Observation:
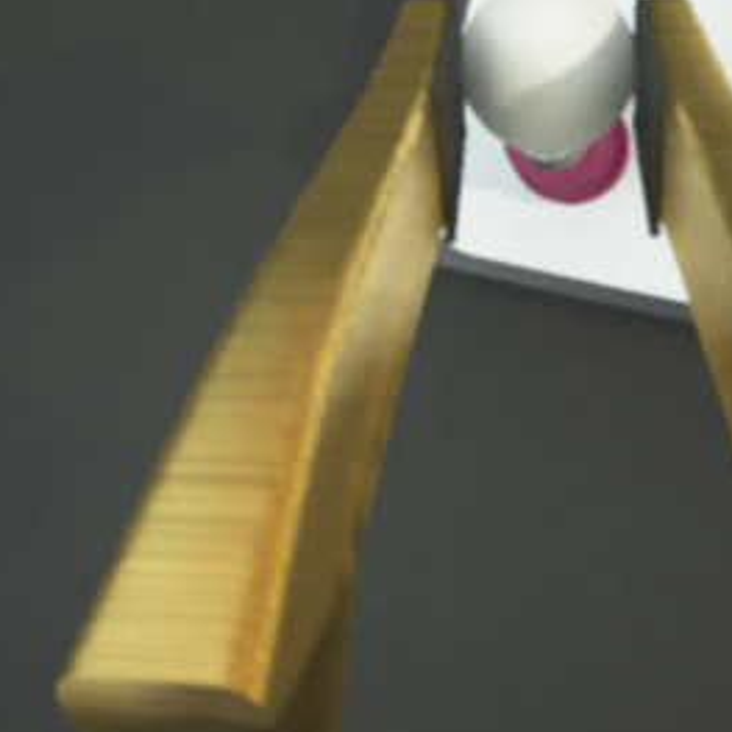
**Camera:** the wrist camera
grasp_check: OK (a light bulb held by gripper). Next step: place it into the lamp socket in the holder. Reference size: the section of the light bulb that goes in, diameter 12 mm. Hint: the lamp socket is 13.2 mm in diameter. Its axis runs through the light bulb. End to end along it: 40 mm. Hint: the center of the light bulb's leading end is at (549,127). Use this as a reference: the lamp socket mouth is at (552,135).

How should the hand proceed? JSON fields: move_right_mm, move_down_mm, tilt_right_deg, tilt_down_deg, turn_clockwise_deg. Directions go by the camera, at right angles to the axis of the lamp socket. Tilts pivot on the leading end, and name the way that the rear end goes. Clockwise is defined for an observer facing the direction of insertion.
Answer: {"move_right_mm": -3.3, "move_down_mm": -1.2, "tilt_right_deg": -12, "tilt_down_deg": 12, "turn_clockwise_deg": 0}
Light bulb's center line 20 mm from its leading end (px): (548,82)
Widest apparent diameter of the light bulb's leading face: 70 px
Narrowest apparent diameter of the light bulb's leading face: 66 px
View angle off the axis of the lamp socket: 15°

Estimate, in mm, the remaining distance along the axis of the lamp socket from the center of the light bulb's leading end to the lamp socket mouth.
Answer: Can't tell exactly from nearly end-on: about 0 to 22 mm. A side view would help.
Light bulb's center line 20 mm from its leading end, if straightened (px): (520,109)
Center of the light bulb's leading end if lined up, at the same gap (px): (530,121)
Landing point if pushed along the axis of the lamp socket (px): (570,141)
